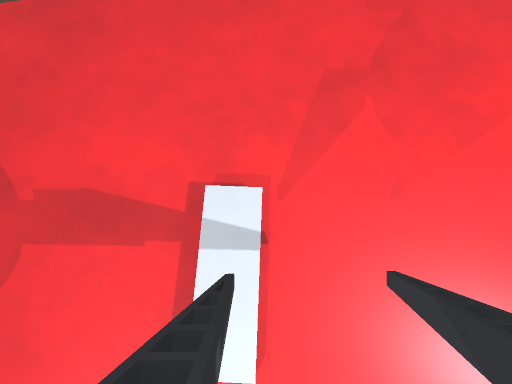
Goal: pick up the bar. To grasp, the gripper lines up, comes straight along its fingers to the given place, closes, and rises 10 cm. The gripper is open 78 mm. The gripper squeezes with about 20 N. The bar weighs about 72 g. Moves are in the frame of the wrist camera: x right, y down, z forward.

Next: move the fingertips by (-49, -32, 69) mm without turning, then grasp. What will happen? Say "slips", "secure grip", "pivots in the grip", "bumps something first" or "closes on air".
secure grip
